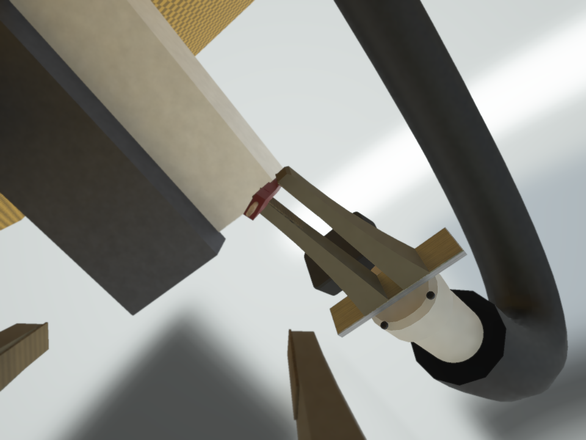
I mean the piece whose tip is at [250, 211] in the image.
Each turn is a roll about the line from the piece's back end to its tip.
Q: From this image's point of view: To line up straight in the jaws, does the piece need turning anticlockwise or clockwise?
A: Clockwise

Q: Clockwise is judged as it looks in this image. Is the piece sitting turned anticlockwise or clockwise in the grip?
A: Anticlockwise
